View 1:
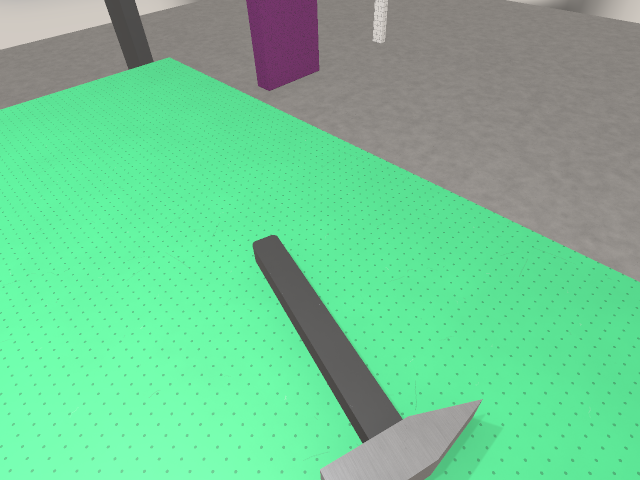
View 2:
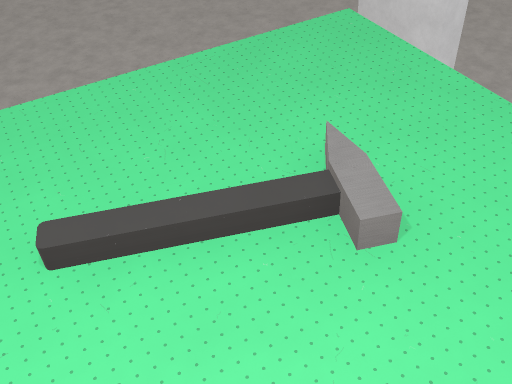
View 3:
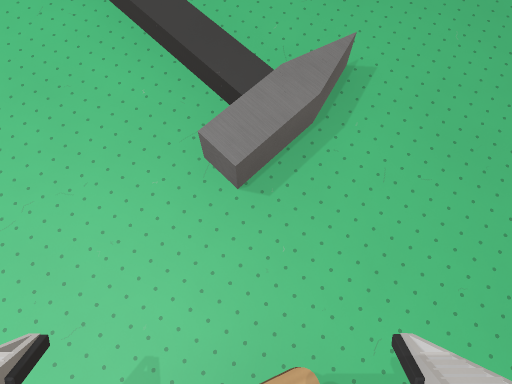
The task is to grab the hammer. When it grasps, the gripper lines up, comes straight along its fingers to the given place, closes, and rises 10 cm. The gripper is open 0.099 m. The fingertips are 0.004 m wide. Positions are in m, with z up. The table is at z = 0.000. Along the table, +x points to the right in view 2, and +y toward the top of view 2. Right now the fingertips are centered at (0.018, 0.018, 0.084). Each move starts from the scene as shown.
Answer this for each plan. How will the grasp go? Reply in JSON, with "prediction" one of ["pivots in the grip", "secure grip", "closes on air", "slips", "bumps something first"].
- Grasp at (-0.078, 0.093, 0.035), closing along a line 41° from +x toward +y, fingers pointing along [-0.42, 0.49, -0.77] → {"prediction": "closes on air"}
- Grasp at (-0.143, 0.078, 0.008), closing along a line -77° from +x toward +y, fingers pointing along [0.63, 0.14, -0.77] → {"prediction": "pivots in the grip"}
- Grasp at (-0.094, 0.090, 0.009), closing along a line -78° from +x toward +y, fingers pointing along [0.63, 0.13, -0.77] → {"prediction": "secure grip"}
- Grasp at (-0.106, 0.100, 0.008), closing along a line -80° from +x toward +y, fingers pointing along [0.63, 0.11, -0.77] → {"prediction": "secure grip"}
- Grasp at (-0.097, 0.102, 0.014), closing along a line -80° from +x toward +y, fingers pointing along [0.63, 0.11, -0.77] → {"prediction": "secure grip"}
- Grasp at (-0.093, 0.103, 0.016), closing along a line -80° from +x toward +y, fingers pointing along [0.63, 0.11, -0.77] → {"prediction": "secure grip"}
